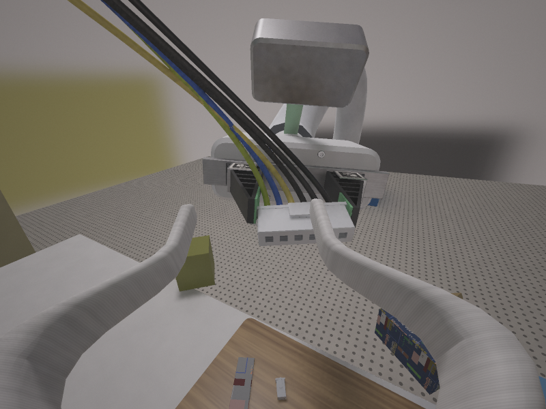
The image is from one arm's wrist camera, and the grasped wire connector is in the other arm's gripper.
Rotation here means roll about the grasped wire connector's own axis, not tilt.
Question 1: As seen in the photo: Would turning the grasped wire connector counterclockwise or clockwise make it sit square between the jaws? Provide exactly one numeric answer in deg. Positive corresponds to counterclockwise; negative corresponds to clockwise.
-6
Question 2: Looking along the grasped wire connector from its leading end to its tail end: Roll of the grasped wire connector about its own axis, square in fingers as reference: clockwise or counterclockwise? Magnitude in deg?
Counterclockwise, 6 degrees
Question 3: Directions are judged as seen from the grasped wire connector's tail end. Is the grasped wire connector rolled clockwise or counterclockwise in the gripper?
Clockwise
